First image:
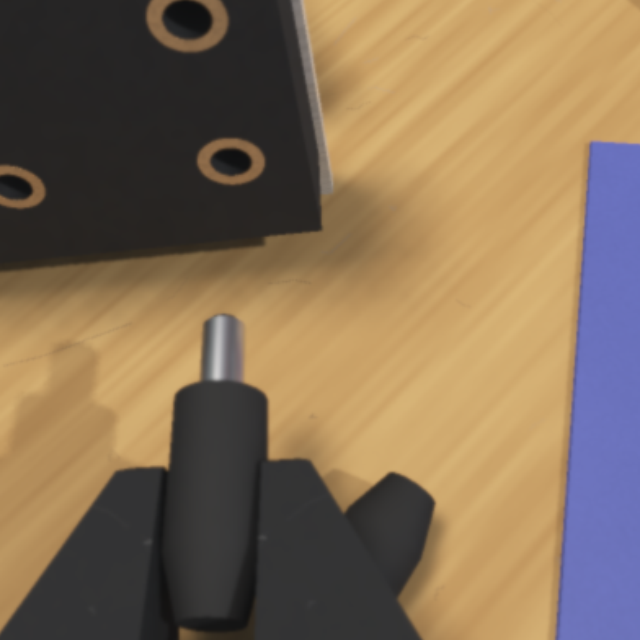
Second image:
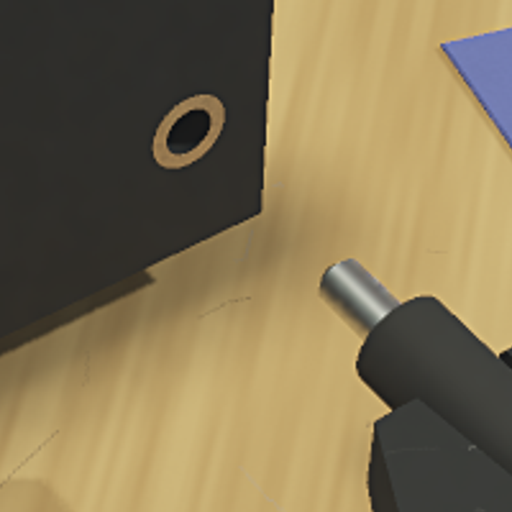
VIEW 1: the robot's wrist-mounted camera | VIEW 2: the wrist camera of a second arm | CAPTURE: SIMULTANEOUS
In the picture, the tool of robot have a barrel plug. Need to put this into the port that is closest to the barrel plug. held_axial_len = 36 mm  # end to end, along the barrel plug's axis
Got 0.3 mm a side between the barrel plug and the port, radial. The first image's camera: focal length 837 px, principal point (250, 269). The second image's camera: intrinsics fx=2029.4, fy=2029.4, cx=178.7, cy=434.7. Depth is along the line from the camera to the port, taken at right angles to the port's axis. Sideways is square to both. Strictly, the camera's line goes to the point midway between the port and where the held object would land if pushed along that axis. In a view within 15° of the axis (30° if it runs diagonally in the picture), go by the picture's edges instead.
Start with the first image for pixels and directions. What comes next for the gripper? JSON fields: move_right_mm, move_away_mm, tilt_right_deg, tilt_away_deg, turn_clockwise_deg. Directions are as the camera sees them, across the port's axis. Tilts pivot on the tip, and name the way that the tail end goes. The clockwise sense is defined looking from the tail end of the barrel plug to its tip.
{"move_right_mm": 0.0, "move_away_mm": 0.0, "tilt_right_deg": 0, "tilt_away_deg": 0, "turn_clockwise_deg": 0}
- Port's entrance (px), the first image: (231, 161)
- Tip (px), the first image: (224, 321)
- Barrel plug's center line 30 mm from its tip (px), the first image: (214, 565)
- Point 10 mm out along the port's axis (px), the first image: (228, 216)
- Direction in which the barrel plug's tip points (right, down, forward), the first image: [0.02, -0.82, 0.57]
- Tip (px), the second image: (334, 275)
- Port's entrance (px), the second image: (188, 131)
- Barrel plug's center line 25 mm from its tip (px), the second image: (488, 427)
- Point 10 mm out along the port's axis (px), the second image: (240, 182)
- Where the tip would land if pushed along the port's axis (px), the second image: (188, 131)
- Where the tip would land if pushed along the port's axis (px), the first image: (230, 161)
